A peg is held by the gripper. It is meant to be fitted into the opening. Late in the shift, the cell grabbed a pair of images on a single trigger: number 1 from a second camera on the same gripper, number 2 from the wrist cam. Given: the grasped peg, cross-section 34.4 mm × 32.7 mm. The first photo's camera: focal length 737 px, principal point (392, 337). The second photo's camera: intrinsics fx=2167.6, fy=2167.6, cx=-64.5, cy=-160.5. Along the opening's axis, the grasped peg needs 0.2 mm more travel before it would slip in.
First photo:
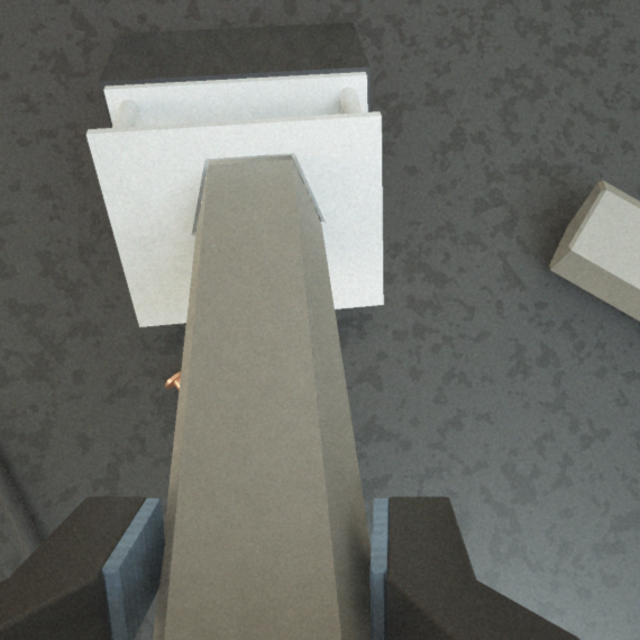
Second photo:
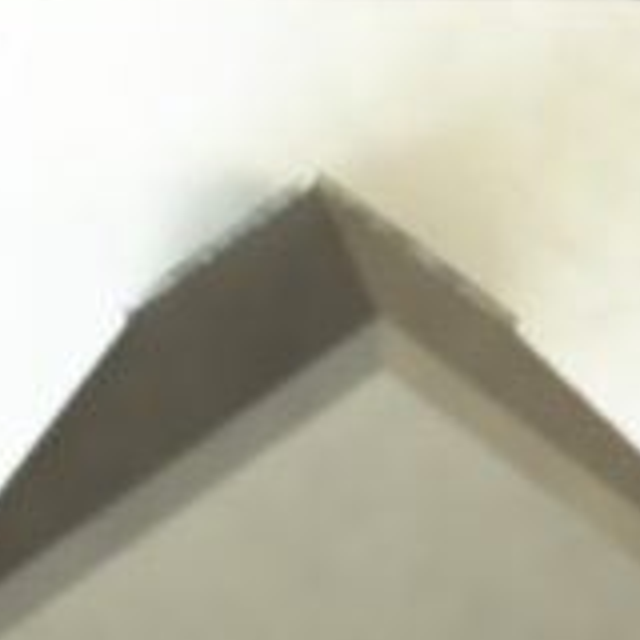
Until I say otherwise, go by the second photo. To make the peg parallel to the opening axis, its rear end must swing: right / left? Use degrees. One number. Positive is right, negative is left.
-0.2
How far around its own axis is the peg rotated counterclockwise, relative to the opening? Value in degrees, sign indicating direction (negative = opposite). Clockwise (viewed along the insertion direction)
0.0
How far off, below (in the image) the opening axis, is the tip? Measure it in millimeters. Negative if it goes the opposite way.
0.0
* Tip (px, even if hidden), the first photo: (257, 210)
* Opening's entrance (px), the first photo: (257, 210)
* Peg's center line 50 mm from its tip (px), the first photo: (259, 323)
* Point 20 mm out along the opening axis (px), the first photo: (258, 249)
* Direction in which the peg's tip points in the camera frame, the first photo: [-0.15, -0.62, 0.77]
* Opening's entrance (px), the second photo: (317, 376)
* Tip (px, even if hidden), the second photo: (317, 376)
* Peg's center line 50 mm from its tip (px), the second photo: (328, 460)
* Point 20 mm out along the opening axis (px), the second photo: (319, 404)
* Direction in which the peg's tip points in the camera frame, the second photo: [0.16, 0.12, 0.98]
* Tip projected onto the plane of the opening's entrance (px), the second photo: (317, 376)
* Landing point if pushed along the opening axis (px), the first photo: (257, 209)
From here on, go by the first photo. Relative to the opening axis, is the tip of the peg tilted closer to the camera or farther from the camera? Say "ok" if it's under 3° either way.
ok
